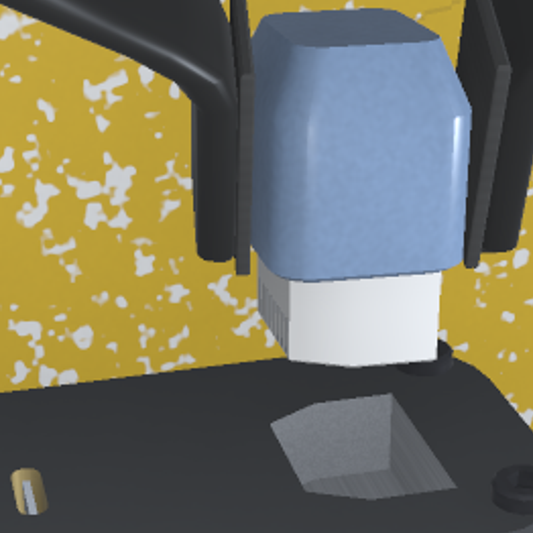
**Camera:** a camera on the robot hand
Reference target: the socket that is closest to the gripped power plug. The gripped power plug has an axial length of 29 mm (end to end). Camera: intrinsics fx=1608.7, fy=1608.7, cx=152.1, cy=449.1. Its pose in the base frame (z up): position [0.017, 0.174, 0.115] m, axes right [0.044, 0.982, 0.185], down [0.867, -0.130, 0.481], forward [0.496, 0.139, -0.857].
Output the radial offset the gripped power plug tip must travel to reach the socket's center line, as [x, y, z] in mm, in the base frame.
[0.0, 0.1, 5.6]
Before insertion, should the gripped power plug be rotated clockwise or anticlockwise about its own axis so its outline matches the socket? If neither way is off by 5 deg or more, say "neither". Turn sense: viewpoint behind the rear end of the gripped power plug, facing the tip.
neither
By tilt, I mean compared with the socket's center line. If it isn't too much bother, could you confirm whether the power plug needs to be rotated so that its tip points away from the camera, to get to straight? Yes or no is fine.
Yes
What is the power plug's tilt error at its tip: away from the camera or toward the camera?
The tip is off by 5° toward the camera.
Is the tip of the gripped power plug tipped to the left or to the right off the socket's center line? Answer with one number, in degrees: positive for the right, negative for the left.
-1
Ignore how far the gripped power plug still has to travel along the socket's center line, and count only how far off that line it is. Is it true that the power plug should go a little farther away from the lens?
No
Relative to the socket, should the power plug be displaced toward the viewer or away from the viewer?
Toward the viewer
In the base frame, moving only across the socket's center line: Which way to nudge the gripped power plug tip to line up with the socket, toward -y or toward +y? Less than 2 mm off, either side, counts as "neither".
neither
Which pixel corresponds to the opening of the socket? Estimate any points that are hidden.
(355, 447)
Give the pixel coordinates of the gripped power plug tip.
(338, 330)
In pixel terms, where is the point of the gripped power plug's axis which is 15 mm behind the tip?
(343, 181)
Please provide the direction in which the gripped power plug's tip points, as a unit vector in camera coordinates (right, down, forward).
[0.02, 0.90, 0.43]
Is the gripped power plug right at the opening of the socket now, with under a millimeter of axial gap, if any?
No
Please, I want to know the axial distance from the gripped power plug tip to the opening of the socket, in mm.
10.0
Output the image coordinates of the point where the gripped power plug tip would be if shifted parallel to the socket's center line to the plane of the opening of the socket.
(337, 420)
